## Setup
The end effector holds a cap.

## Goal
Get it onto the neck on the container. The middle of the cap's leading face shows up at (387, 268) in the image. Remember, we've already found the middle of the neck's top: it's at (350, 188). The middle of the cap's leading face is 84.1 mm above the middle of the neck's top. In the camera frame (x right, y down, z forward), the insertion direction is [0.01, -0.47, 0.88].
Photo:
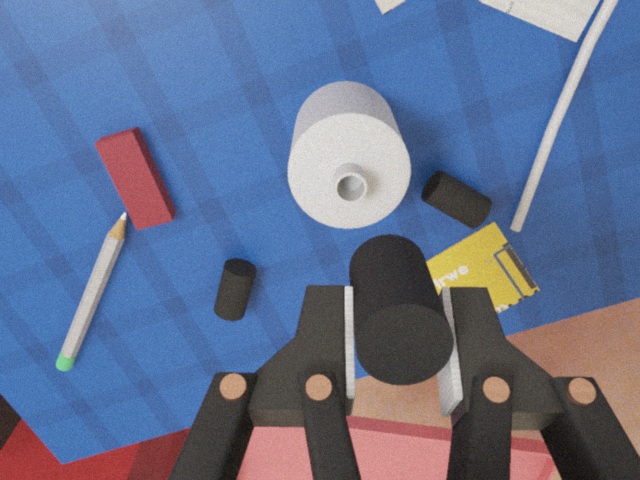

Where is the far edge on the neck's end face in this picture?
(352, 203)

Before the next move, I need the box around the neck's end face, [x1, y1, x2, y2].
[333, 172, 367, 203]

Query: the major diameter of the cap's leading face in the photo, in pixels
77 px

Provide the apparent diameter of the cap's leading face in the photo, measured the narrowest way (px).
68 px

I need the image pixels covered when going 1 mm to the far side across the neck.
2.4

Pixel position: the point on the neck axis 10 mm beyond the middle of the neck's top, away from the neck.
(351, 199)

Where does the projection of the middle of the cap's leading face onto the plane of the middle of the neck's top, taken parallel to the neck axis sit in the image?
(364, 150)

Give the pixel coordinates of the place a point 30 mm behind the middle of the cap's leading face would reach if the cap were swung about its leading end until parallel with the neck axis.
(403, 352)

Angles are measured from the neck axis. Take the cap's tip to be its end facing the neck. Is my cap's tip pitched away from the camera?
Yes.

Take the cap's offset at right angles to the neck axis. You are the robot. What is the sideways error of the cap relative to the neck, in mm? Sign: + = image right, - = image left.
+7 mm

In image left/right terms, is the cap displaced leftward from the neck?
No

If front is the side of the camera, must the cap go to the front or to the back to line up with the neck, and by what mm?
To the back, 14 mm.
